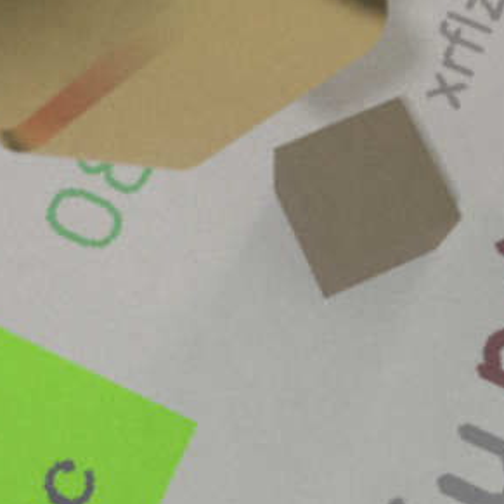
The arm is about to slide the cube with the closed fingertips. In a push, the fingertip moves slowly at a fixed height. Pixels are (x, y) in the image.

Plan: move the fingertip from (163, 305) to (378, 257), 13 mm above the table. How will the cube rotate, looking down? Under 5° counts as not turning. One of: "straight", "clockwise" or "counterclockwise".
counterclockwise
